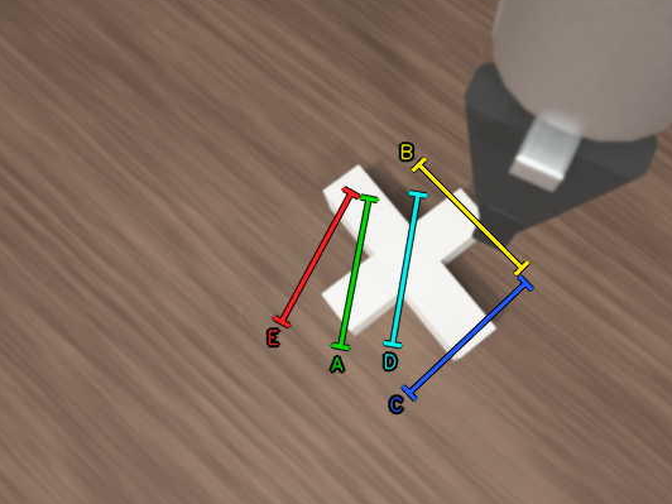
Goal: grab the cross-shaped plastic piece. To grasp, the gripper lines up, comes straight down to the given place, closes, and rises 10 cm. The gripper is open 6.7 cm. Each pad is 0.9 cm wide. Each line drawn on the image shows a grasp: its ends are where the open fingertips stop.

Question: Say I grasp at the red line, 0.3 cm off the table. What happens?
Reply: A finger hits the cross-shaped plastic piece on the way in.
